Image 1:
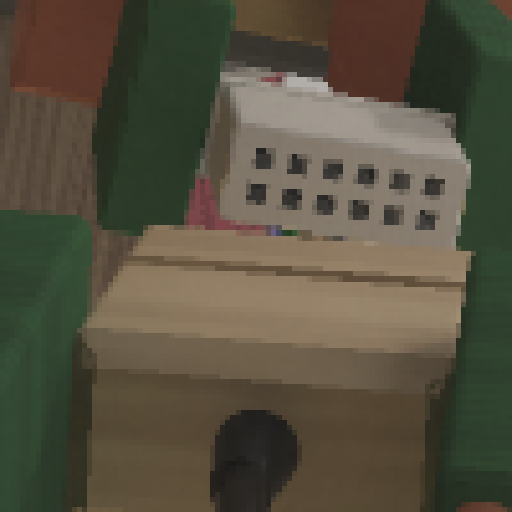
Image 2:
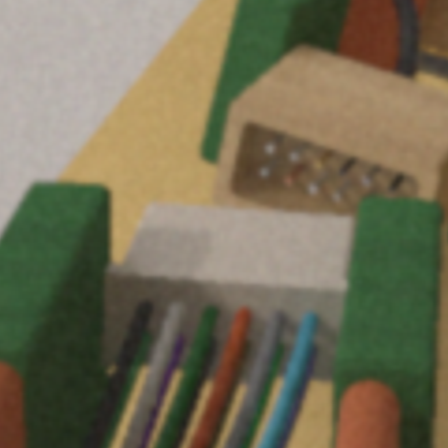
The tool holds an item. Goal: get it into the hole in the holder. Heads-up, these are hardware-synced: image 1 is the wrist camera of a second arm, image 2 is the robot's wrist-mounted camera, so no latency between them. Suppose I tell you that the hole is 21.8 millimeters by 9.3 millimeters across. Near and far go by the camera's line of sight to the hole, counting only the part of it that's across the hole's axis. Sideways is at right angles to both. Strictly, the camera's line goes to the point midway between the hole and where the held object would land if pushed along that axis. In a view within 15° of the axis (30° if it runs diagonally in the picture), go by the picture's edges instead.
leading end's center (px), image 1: (346, 190)
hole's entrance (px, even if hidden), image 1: (305, 323)
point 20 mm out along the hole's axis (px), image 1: (337, 240)
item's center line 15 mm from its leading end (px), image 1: (325, 142)
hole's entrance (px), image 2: (322, 186)
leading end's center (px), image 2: (250, 248)
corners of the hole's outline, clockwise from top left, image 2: (243, 119), (421, 178), (404, 254), (227, 193)
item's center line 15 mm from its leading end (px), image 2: (227, 327)
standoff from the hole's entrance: 24.2 mm
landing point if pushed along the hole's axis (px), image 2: (328, 161)
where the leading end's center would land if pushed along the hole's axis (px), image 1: (308, 283)
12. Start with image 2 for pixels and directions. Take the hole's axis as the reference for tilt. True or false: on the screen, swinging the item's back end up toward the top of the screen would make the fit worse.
False
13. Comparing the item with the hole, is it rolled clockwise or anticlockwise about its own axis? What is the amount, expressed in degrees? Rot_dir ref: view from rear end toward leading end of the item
anticlockwise, 9°
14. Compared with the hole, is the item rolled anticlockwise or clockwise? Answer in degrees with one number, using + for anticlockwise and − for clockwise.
9
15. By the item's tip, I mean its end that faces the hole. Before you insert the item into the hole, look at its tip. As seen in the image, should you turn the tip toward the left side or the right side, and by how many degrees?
The right side, 14 degrees
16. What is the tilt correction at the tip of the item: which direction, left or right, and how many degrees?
Right, 14°
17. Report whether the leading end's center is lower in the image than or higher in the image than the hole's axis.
higher
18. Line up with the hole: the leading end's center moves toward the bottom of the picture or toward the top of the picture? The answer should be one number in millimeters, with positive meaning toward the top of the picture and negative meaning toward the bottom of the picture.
-3.0
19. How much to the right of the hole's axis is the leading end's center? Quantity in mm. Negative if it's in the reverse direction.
0.6
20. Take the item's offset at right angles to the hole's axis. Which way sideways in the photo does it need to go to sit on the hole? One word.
left
